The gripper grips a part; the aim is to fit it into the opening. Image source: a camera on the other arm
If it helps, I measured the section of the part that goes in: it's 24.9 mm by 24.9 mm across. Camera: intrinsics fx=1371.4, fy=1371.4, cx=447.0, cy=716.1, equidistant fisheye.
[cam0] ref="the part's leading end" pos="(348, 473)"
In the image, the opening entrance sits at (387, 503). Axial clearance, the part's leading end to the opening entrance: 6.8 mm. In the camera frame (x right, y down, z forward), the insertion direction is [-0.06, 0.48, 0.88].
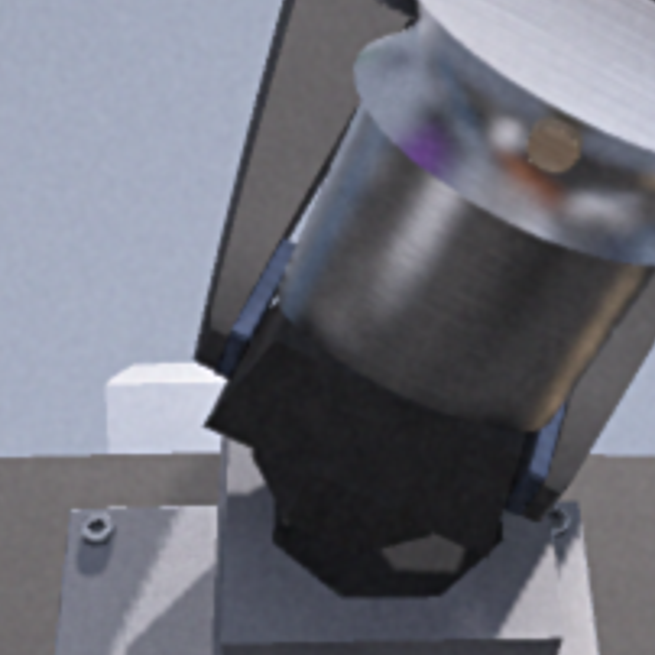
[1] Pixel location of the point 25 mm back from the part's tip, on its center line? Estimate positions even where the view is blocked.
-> (421, 343)
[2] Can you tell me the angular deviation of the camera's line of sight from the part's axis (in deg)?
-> 44
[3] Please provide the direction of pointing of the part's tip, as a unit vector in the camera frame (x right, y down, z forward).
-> [-0.39, 0.47, 0.79]
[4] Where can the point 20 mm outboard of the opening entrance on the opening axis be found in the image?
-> (391, 403)
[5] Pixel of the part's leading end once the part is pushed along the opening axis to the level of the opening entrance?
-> (348, 504)
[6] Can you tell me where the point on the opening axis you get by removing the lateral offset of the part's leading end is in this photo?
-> (388, 471)
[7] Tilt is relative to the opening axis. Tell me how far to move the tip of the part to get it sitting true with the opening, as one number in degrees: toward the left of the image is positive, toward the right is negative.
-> -19°
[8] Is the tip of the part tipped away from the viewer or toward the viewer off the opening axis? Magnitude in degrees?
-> 1 degree toward
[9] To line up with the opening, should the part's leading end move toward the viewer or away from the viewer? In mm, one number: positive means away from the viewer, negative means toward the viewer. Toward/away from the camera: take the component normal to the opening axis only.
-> 0.3
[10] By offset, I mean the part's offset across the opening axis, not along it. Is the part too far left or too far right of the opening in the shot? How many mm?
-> Left, 5.1 mm
